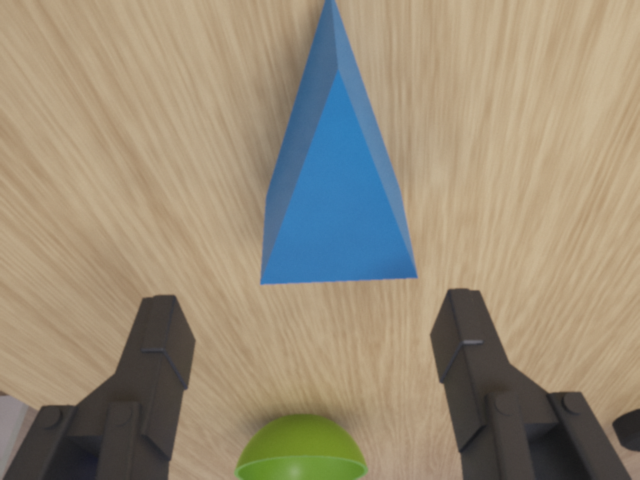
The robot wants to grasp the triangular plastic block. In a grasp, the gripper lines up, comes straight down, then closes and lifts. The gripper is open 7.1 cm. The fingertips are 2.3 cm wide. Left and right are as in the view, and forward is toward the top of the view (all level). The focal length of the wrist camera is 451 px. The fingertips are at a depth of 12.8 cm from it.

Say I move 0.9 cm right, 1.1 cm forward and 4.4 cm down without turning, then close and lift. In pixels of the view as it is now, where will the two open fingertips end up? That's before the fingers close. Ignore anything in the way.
(228, 181) and (445, 177)

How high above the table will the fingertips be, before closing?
2.0 cm

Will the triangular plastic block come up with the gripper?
Yes.

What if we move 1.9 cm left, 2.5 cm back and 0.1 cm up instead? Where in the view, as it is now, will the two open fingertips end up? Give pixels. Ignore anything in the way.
(145, 362) and (365, 357)

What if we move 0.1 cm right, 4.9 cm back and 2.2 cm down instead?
(226, 332) and (404, 328)

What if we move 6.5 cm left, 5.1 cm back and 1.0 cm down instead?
(50, 367) and (237, 362)
